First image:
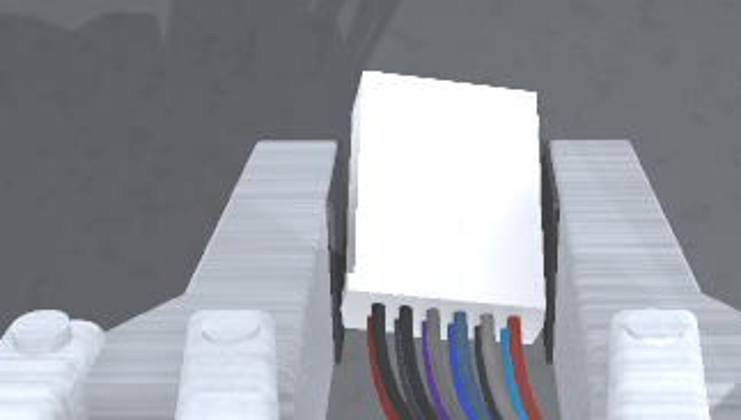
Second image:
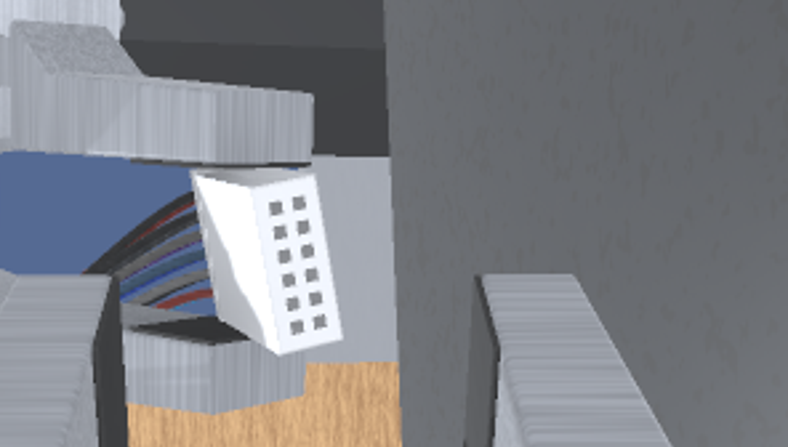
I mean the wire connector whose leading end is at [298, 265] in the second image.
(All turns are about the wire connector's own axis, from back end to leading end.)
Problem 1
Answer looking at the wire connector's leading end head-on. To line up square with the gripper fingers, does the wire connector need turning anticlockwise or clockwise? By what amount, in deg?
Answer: clockwise, 12 degrees
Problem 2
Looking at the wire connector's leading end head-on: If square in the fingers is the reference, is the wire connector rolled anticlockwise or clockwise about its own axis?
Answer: anticlockwise
